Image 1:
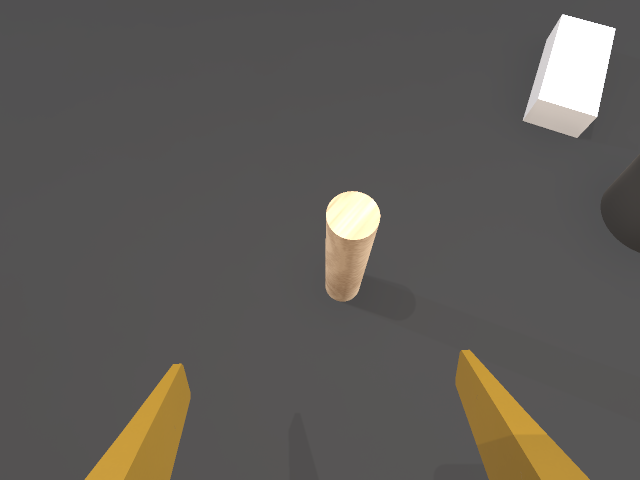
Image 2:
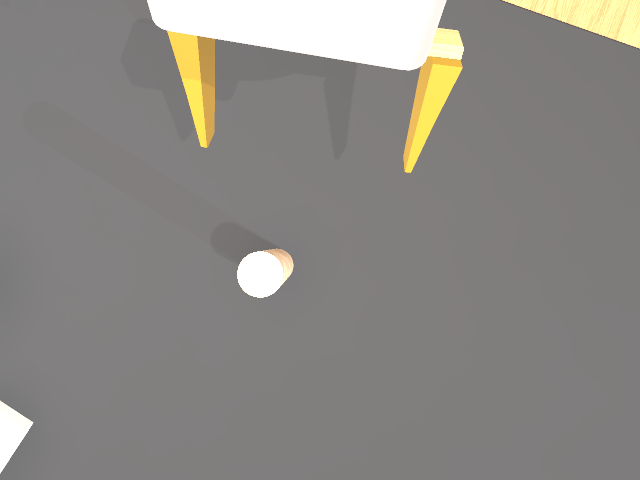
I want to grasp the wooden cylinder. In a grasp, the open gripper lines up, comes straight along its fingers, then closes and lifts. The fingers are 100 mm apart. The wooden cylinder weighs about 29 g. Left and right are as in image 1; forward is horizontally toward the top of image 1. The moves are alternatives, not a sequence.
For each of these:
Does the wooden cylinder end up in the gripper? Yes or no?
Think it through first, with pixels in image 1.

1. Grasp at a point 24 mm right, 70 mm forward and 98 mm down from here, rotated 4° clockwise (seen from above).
Open fingertips: (283, 270) and (434, 274)
Their height above the table: 15 mm
Way in: clear.
The fingers overlap it by 28 mm from their tips.
Width at the pads: 23 mm
Once gripped, the pads press on it head-on.
Weight: about 29 g
Center of mass: (346, 257)
The pads can hold that.
Answer: Yes

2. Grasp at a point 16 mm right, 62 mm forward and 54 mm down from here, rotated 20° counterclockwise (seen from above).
Open fingertips: (265, 296) and (430, 230)
Their height above the table: 59 mm
Way in: clear.
The fingers overlap it by 17 mm from their tips.
Width at the pads: 23 mm
Once gripped, the pads press on it head-on.
Weight: about 29 g
Center of mass: (346, 257)
The pads can hold that.
Answer: Yes

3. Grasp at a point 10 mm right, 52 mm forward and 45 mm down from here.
Open fingertips: (245, 278) and (436, 270)
Their height above the table: 68 mm
Way in: clear.
The fingers overlap it by 4 mm from their tips.
They only catch its edge, so the first finger pushes it aside.
Answer: No

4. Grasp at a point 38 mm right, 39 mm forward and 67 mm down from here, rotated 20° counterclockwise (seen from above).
Open fingertips: (307, 343) and (467, 276)
Their height above the table: 46 mm
Way in: clear.
Between the pads: nothing. They close 23 mm short of it.
Answer: No

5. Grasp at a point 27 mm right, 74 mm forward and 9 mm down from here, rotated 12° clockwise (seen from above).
Open fingertips: (274, 188) and (490, 220)
Their height above the table: 104 mm
Way in: clear.
The fingers overlap it by 20 mm from their tips.
Width at the pads: 24 mm
Once gripped, the pads press on it head-on.
Weight: about 29 g
Center of mass: (346, 257)
The pads can hold that.
Answer: Yes

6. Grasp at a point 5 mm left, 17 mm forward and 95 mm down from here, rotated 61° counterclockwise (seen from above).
Open fingertips: (275, 437) and (350, 284)
Their height above the table: 18 mm
Way in: a finger hits the wooden cylinder at (361, 278).
Answer: No
